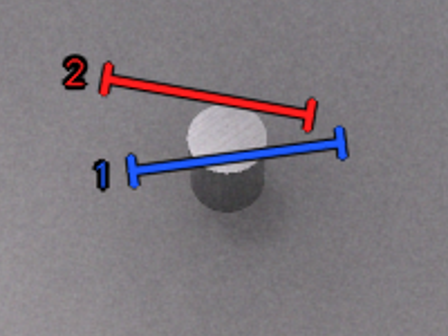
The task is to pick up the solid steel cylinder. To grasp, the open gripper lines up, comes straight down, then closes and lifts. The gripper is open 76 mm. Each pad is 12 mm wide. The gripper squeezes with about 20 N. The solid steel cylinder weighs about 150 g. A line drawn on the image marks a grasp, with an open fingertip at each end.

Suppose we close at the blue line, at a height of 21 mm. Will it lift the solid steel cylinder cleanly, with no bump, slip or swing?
Yes.
